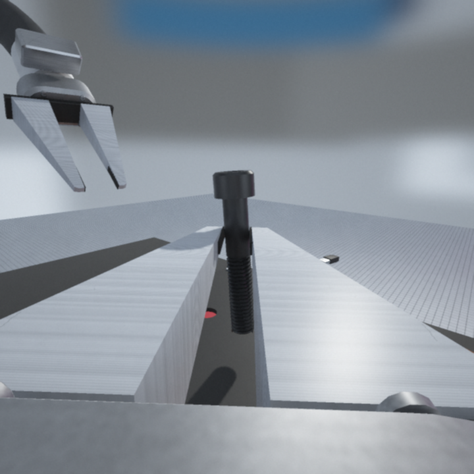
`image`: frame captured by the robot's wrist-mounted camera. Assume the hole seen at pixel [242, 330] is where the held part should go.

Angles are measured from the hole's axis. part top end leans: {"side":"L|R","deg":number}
{"side":"L","deg":4}
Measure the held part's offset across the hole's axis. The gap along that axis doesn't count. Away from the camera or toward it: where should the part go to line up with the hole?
Away from it
